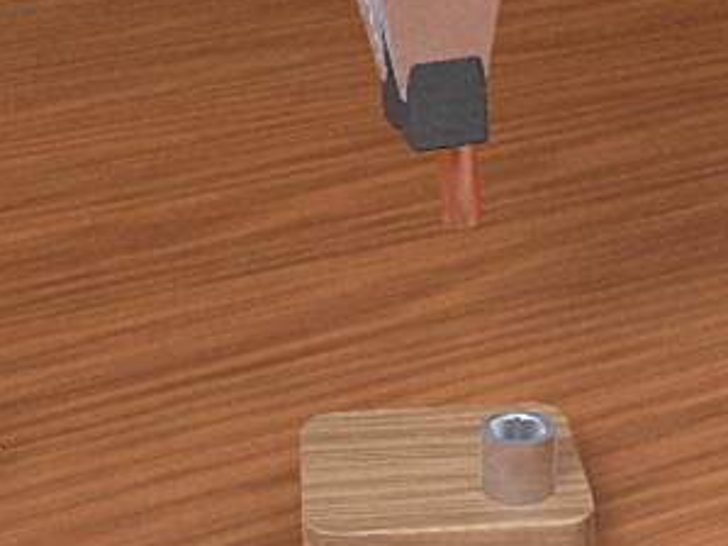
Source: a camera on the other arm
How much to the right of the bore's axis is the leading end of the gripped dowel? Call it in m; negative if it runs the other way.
-0.0082
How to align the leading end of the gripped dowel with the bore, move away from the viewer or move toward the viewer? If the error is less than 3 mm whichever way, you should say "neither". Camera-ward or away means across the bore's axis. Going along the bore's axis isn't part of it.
Toward
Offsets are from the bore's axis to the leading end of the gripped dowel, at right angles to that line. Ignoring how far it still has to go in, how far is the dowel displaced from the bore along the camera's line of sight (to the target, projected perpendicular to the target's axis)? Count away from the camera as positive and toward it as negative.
+4.5 mm
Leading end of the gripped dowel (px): [462, 222]
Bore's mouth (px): [517, 427]
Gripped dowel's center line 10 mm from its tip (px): [457, 161]
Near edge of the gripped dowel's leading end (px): [462, 229]
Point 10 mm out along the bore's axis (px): [517, 370]
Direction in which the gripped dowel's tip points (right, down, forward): [0.10, 0.94, 0.34]
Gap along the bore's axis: 0.0335 m
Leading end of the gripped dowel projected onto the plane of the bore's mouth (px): [466, 415]
